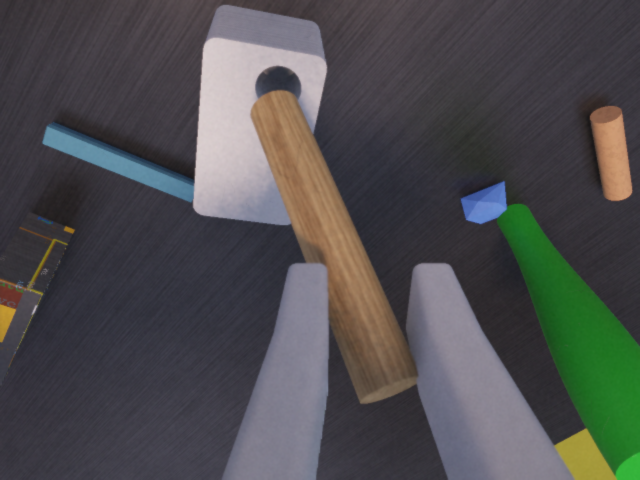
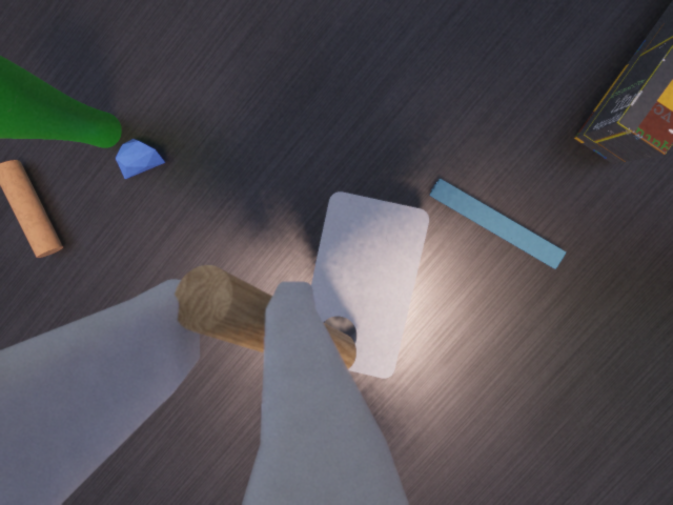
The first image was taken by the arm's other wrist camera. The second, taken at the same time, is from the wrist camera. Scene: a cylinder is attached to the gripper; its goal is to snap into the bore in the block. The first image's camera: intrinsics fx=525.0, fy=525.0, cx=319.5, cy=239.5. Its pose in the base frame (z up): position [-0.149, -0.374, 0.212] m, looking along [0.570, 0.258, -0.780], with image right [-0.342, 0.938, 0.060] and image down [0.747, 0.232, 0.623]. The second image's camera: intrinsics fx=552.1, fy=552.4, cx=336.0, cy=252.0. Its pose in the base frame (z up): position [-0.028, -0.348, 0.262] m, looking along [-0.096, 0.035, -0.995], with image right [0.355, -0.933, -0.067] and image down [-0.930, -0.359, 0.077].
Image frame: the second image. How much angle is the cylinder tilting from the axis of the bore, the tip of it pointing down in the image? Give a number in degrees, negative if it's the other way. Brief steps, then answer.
Tip at (336, 353)
50 mm back along its center line: (279, 329)
If it were straight, that would be at (325, 398)
The difference has a component of 62.9 px up in the image
At about 3.42 px/mm, that's 62.9 / 3.42 = 18.4 mm
Its rear end leans asin(18.4 / 50) = 22° that way, so its tip points down in the image
=> 22
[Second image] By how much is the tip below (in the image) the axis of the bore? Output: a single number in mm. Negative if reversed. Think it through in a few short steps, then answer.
Tip at (336, 353), bore at (337, 335)
Gap along the axis ≈ 20.9 mm
Pushed straight in, it lands at (340, 339)
Its miss has a component of 4.6 px down in the image
Scale that way ≈ 2.4 px/mm
Offset = 4.6 / 2.4 = 1.9 mm
=> 1.9
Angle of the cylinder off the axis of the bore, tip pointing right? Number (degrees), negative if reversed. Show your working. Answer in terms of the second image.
Tip at (336, 353)
50 mm back along its center line: (279, 329)
If it were straight, that would be at (325, 398)
The difference has a component of 48.1 px left
At about 3.46 px/mm, that's 48.1 / 3.46 = 13.9 mm
Its rear end leans asin(13.9 / 50) = 16° that way, so its tip points right
=> 16
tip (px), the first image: (274, 109)
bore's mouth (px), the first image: (278, 88)
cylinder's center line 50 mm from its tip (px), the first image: (330, 244)
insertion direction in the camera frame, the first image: [-0.06, -0.62, 0.78]
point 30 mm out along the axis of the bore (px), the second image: (332, 354)
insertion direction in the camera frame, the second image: [0.07, -0.08, 0.99]
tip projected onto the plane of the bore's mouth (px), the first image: (274, 83)
